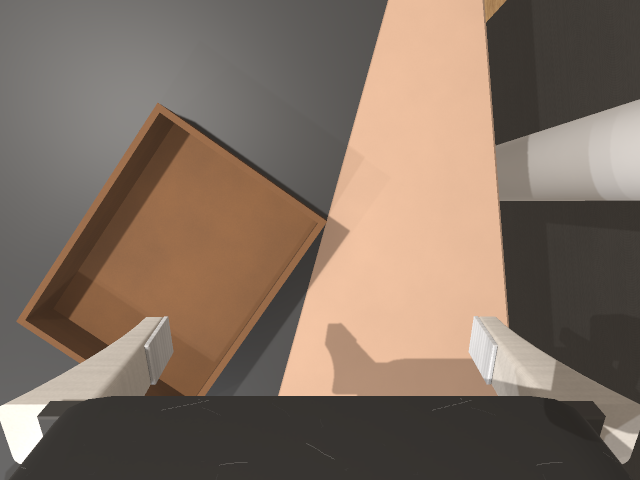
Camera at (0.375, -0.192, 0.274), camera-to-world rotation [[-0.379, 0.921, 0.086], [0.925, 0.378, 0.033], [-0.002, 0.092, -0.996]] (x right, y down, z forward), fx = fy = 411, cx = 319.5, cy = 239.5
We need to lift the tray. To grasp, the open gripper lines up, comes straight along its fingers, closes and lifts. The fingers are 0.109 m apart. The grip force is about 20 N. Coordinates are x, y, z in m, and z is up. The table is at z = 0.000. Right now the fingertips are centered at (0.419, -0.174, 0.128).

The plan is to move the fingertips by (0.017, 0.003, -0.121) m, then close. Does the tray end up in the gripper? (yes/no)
yes

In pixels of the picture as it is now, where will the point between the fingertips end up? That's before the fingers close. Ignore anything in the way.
(314, 300)

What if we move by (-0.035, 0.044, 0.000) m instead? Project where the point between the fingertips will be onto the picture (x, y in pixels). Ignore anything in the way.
(471, 290)

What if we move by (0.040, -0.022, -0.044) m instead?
(246, 363)
